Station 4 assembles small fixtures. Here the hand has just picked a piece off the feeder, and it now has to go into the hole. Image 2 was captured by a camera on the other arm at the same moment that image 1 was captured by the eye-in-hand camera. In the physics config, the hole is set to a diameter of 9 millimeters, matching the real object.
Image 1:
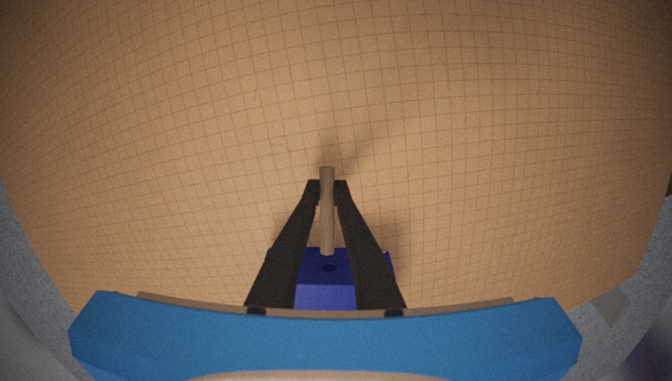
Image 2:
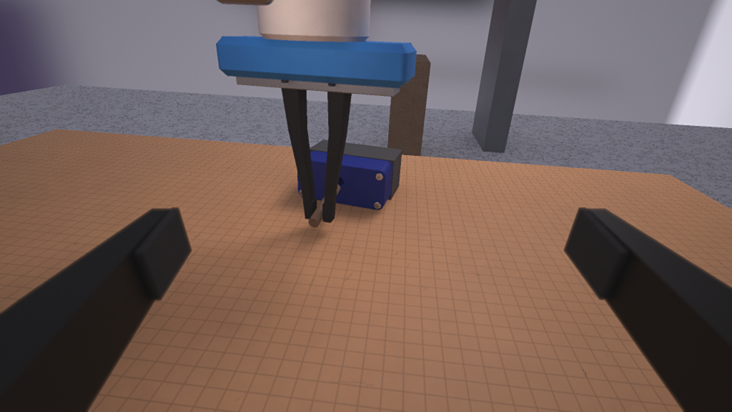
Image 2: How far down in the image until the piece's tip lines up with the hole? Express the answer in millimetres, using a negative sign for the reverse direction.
-1

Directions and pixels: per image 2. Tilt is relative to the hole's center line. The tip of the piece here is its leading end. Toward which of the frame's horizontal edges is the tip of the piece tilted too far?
Toward the top edge

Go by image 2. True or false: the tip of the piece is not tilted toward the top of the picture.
False
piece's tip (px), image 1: (327, 252)
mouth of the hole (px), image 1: (328, 267)
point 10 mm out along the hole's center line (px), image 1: (329, 255)
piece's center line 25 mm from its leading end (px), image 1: (327, 214)
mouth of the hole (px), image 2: (338, 181)
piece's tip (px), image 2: (335, 187)
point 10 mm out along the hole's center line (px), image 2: (335, 185)
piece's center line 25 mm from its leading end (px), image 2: (326, 203)
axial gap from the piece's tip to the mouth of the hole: 11 mm
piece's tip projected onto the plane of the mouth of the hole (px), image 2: (340, 183)
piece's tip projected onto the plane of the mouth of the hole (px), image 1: (326, 266)

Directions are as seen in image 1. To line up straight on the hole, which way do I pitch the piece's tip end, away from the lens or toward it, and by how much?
Away from the lens, 10°

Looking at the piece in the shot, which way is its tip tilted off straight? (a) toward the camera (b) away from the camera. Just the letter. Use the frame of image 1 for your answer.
a
